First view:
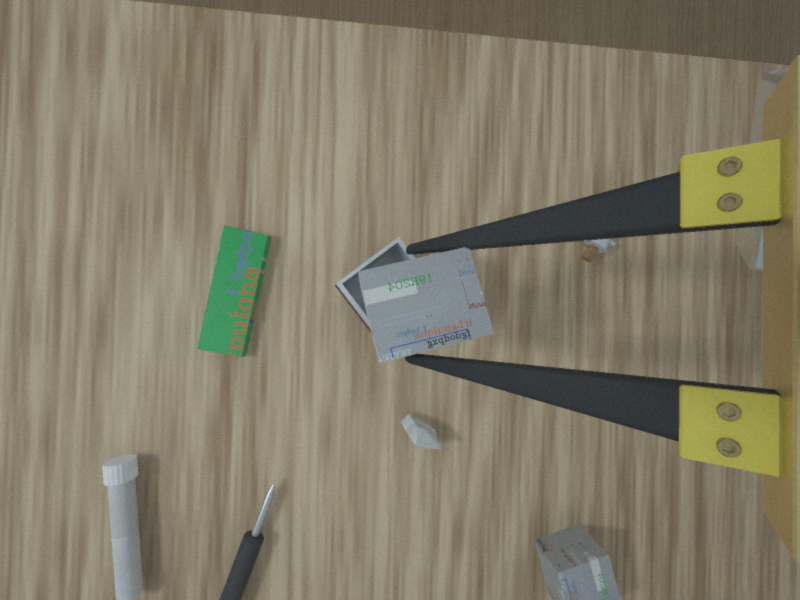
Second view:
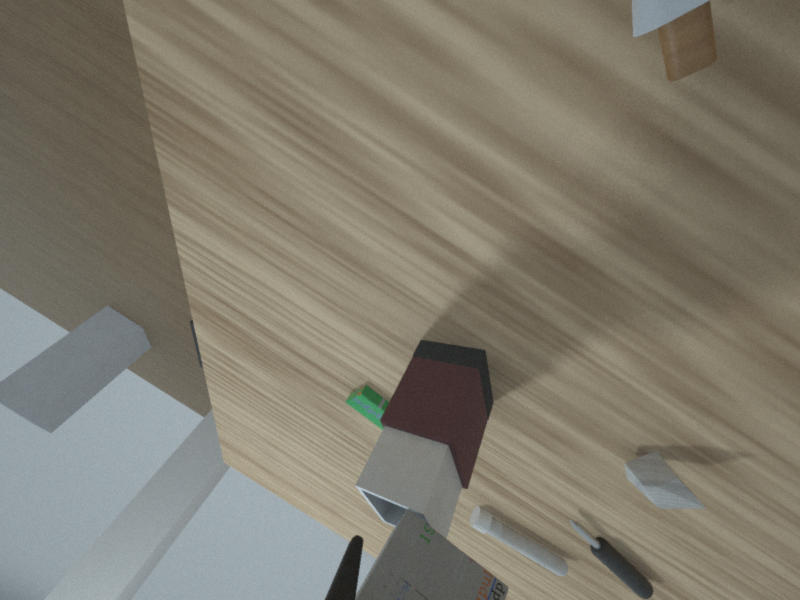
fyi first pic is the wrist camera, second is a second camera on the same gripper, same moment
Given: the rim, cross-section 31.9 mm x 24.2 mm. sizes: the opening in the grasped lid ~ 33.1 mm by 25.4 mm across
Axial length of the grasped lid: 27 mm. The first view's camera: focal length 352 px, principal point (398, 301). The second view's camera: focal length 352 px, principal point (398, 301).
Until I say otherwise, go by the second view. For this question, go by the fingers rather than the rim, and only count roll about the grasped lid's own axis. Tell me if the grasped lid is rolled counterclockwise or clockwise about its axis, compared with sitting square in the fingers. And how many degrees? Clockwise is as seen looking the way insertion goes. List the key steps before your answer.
Across its leading end, its midline runs from (398, 522) to (485, 590)
Square in the fingers, that would run from (401, 520) to (480, 590)
So it's rolled about 14° counterclockwise
=> Counterclockwise, 14 degrees
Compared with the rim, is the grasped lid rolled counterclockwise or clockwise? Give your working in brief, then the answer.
Across its leading end, its midline runs from (398, 522) to (485, 590)
Matched to the rim, that would run from (399, 528) to (488, 586)
So it's rolled about 24° clockwise
=> Clockwise
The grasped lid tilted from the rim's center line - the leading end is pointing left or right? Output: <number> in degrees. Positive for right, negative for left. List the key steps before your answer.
Leading end at (440, 555)
10 mm back along its center line: (423, 591)
If it were straight, that would be at (427, 594)
The difference has a component of 5.7 px left
At about 3.85 px/mm, that's 5.7 / 3.85 = 1.5 mm
Its back end leans asin(1.5 / 10) = 9° that way, so its leading end points right
=> 9
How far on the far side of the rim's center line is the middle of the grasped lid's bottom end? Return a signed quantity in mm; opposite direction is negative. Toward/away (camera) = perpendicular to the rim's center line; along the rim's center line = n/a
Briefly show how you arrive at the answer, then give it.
Leading end at (440, 555), rim at (400, 518)
Gap along the axis ≈ 5.1 mm
Pushed straight on, it lands at (445, 536)
Its miss has a component of 5.0 px to the near side
Scale that way ≈ 0.71 px/mm
Offset = 5.0 / 0.71 = 7.0 mm
=> -7.0
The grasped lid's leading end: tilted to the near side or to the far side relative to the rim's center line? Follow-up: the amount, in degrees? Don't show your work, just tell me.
Far side, 2 degrees
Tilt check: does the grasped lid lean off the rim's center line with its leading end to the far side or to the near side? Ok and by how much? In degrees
Far side, 2 degrees
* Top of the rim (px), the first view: (385, 283)
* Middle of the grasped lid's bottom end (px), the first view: (415, 312)
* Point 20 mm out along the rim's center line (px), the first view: (389, 280)
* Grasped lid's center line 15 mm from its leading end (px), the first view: (421, 307)
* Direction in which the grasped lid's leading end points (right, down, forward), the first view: [-0.08, 0.16, 0.98]
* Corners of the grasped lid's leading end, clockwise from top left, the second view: (407, 508), (509, 587), (467, 593), (391, 532)
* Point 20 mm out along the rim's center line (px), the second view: (372, 589)
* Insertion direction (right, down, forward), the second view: [0.41, -0.66, 0.63]
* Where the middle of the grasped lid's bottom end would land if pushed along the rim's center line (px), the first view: (414, 312)
